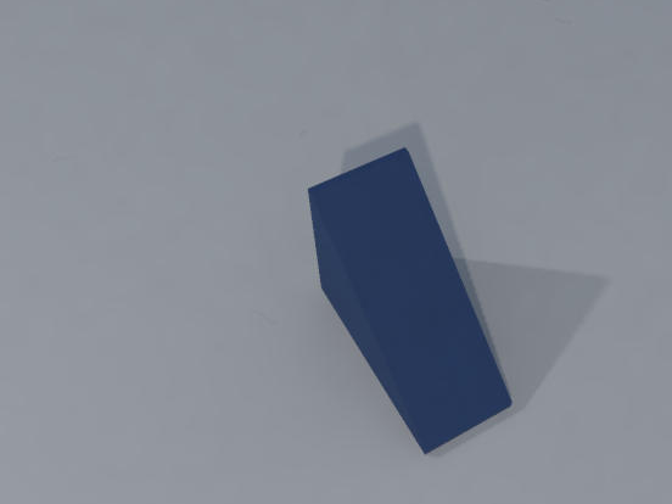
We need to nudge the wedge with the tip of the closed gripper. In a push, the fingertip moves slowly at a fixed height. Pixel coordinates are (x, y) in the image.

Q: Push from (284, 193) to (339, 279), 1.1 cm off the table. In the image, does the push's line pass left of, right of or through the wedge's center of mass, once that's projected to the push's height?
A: Left of it

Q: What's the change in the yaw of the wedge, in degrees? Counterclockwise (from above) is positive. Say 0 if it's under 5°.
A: 9
